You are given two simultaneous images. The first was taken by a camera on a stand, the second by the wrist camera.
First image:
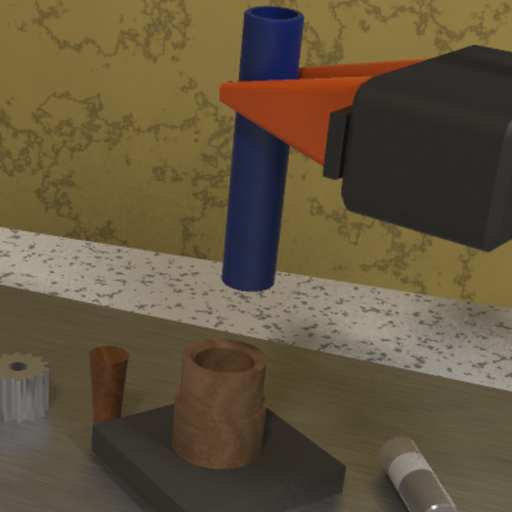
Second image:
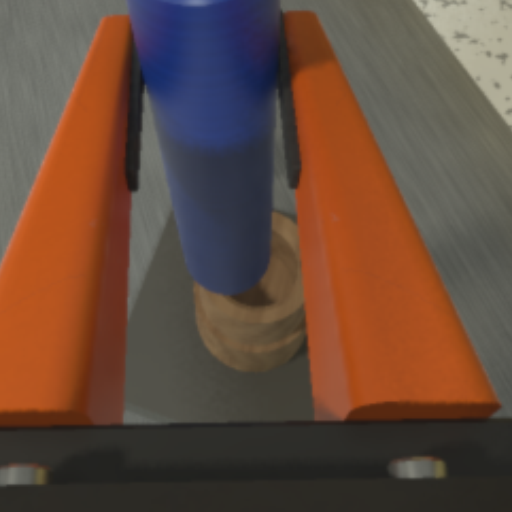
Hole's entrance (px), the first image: (224, 357)
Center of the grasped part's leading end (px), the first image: (248, 279)
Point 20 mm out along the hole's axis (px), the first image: (228, 315)
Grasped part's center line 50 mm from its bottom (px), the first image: (259, 162)
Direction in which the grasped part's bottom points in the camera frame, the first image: [-0.04, 0.83, 0.55]
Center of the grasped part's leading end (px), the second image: (227, 250)
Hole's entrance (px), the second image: (256, 262)
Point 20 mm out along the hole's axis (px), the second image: (258, 235)
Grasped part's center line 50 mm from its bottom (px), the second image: (218, 152)
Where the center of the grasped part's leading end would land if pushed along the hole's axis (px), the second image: (226, 311)
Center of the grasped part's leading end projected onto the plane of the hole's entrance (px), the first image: (238, 375)

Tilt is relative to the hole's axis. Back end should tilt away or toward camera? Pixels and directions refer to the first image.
away

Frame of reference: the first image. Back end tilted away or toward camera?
toward

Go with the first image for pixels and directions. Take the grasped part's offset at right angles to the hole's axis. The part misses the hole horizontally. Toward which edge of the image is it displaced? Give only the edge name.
right

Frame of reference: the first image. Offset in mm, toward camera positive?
16 mm

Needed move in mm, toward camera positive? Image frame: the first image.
-16 mm

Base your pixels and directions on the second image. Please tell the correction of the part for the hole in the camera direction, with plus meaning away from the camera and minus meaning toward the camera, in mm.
+16 mm

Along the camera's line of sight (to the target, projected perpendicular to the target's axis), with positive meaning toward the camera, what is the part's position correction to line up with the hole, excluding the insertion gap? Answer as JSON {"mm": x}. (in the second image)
{"mm": -16}
